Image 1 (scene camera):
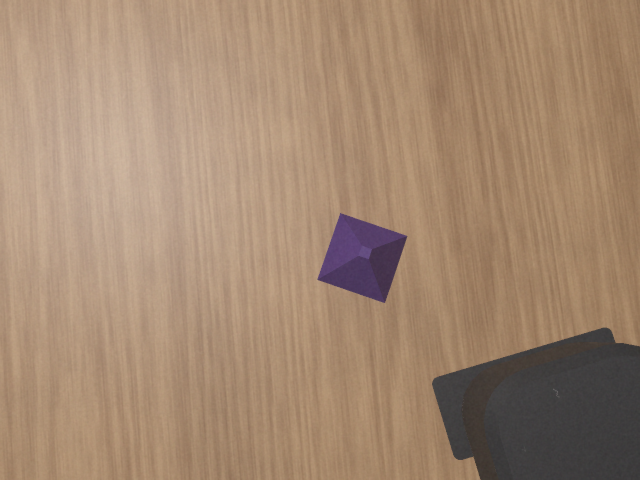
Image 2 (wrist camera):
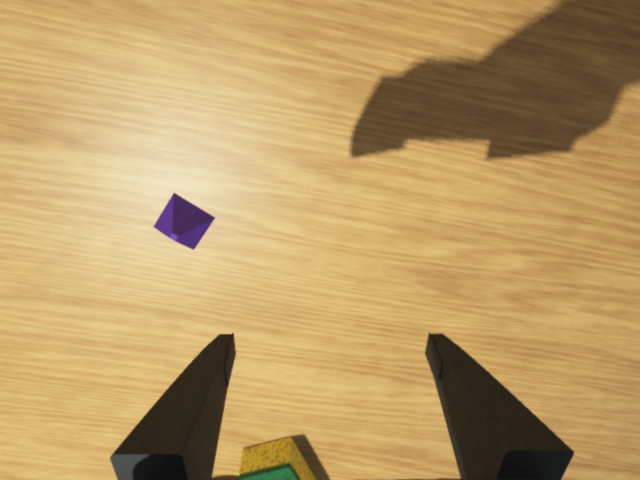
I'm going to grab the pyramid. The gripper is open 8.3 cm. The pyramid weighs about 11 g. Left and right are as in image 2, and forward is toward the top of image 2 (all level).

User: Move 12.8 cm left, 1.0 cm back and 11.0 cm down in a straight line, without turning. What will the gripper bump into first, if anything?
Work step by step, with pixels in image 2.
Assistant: Path of the gripper's tip: (331, 343) to (137, 246)
Height above the table: 14.9 cm to 3.9 cm
Nothing is in the way.
Answer: Nothing
